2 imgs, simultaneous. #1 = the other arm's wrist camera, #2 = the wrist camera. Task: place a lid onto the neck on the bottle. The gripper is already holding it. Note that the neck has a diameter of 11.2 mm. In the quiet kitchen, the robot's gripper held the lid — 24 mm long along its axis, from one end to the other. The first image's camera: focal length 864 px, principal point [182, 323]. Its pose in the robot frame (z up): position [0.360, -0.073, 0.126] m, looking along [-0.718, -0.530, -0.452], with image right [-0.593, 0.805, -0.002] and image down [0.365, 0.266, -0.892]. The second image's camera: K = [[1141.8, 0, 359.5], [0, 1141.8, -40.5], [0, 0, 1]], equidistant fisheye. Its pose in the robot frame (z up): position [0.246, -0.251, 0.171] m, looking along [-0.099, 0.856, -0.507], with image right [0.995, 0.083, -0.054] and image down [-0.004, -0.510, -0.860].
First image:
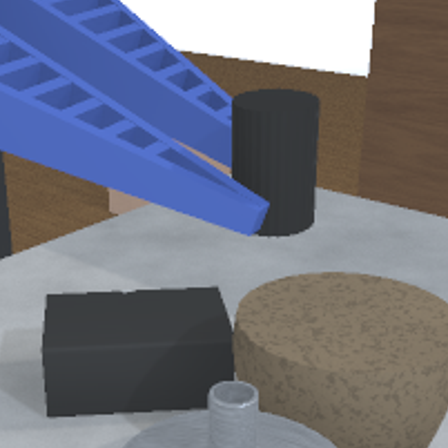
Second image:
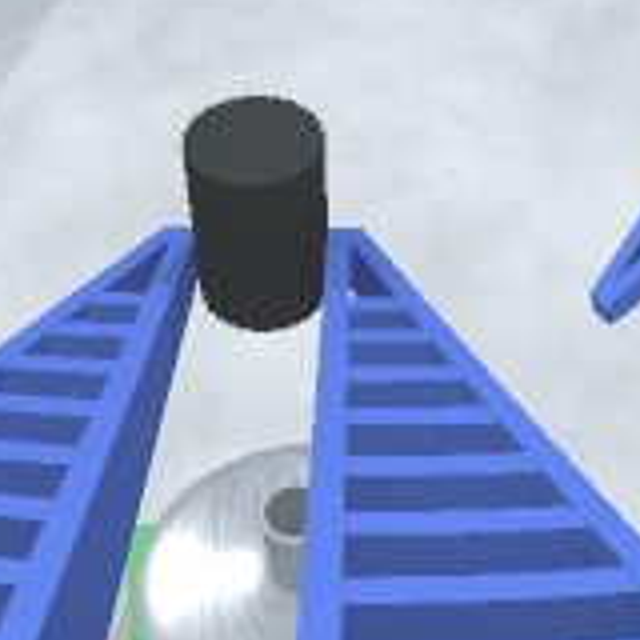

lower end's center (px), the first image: [272, 220]
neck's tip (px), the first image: [233, 392]
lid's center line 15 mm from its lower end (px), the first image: [274, 146]
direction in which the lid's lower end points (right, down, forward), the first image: [0.03, 0.87, 0.49]
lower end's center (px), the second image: [264, 284]
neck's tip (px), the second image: [295, 511]
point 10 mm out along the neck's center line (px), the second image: [288, 474]
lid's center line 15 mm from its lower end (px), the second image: [257, 196]
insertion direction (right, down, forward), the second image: [0.05, 0.86, 0.51]
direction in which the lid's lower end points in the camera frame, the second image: [0.00, 0.86, 0.51]
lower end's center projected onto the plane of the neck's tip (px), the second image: [296, 470]
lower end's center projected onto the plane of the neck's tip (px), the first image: [264, 401]
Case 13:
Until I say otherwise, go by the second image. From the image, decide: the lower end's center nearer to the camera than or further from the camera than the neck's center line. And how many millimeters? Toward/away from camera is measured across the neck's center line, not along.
7.4 mm further
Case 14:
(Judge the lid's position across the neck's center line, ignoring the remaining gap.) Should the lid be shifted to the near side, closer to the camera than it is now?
Yes
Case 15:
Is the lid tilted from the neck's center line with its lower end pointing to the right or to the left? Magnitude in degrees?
3° left
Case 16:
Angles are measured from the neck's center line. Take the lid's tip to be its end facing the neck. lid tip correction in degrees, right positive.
3
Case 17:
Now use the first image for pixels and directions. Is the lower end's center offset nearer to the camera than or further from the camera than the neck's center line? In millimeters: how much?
3.1 mm nearer
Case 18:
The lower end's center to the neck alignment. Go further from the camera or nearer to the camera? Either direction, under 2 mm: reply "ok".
further
